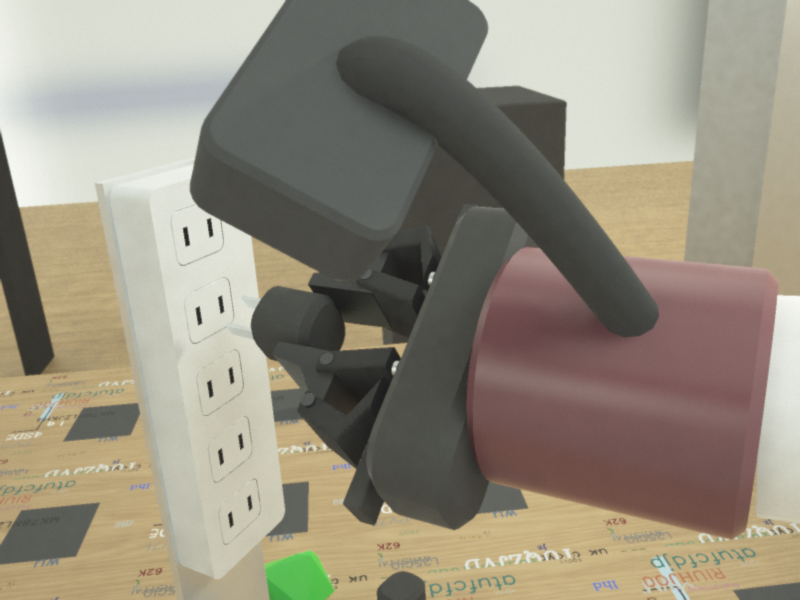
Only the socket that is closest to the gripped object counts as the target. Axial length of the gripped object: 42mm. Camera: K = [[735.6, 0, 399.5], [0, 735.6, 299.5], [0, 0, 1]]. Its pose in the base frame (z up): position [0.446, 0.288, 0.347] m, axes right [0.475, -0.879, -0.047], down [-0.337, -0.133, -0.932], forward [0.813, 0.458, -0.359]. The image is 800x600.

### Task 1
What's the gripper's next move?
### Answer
Twist the gripped object 34 degrees clockwise, as seen from its rear end. Then guide it straight in.
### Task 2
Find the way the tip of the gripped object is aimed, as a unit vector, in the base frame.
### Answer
[0.01, 1.00, 0.03]
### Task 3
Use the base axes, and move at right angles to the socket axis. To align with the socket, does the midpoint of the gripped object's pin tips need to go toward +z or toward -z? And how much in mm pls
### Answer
-z, 0.3 mm
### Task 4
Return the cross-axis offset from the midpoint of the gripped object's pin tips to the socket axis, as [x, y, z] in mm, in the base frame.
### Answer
[0.1, 0.0, -0.3]
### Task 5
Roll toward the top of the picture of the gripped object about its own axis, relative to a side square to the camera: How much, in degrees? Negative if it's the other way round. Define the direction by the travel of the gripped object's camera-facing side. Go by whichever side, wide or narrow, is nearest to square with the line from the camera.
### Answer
26
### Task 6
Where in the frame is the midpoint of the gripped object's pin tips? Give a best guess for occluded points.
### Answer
[237, 314]
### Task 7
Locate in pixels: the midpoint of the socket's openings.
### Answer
[210, 310]
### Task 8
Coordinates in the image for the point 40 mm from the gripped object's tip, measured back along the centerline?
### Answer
[324, 334]
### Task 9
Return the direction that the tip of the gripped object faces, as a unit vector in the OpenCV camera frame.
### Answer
[-0.88, -0.17, 0.45]
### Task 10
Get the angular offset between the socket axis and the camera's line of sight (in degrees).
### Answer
49 degrees
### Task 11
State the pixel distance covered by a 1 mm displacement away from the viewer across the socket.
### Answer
1.8
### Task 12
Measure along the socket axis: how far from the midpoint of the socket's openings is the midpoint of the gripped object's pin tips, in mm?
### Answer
13.6 mm
